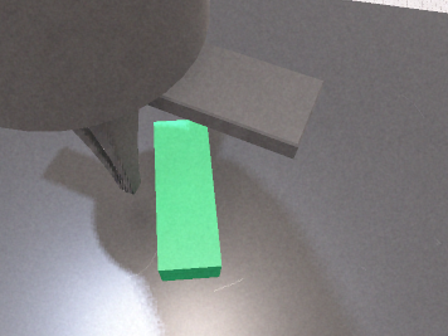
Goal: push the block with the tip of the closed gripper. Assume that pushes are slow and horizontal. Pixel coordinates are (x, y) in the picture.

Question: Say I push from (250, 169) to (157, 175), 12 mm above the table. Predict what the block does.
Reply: It slides, and turns counterclockwise by about 40° (seen from above).
